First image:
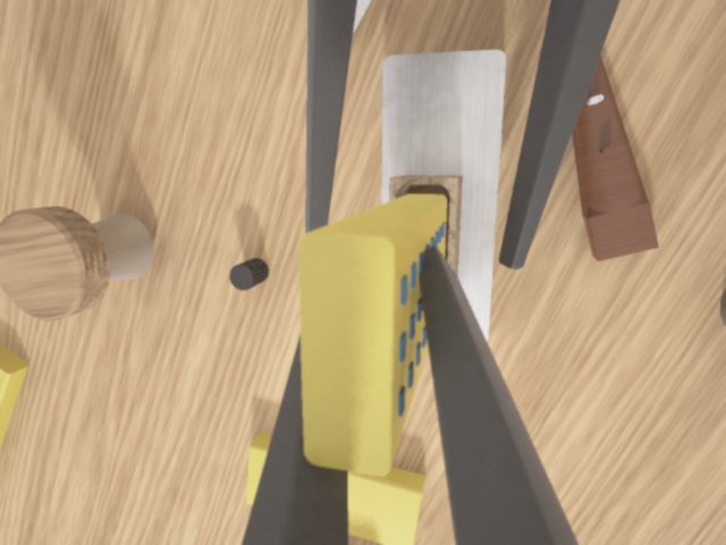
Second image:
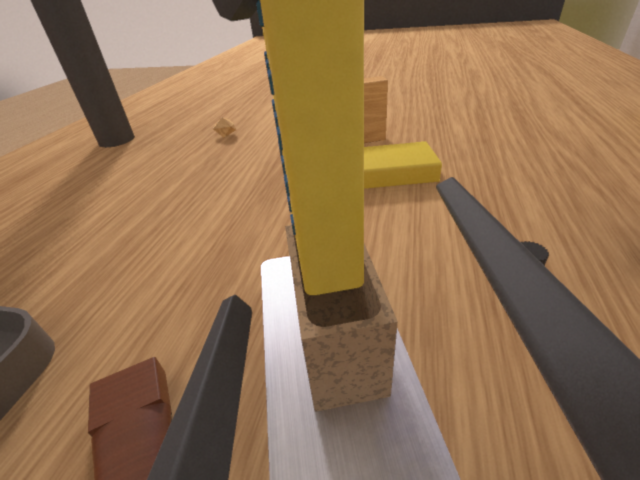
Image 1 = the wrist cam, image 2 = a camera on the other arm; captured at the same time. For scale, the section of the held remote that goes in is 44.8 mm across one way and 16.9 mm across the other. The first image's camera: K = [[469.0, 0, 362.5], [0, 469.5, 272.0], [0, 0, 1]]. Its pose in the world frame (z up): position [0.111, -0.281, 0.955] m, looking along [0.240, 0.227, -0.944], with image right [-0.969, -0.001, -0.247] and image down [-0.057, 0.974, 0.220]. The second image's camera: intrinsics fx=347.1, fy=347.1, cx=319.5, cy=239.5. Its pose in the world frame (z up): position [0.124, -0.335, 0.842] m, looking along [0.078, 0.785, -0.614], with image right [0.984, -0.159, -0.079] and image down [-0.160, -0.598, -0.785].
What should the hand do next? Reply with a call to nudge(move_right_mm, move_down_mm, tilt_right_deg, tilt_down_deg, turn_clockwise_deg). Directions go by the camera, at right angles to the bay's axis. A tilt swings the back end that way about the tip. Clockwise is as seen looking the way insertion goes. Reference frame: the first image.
nudge(-2.2, -0.5, 0, 0, 0)
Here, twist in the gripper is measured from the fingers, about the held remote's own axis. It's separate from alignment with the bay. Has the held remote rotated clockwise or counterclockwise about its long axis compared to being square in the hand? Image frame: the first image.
clockwise
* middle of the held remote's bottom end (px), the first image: (423, 251)
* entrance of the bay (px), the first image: (421, 245)
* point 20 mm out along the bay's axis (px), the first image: (414, 254)
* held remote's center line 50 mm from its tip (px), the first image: (402, 280)
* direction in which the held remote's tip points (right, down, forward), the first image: [0.25, -0.22, 0.94]
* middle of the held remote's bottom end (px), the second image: (322, 243)
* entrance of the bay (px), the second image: (331, 265)
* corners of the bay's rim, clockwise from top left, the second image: (292, 228), (347, 220), (385, 316), (309, 329)
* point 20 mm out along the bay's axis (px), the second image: (327, 217)
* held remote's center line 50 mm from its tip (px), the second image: (307, 79)
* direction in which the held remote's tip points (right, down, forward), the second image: [0.08, 0.78, 0.62]
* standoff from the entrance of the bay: 10.0 mm
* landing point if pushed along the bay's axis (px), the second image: (325, 265)
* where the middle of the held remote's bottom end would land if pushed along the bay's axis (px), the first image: (426, 247)
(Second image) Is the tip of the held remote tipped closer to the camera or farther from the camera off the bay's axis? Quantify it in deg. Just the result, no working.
0 degrees
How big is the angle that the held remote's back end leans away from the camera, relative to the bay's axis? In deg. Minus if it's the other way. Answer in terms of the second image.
0
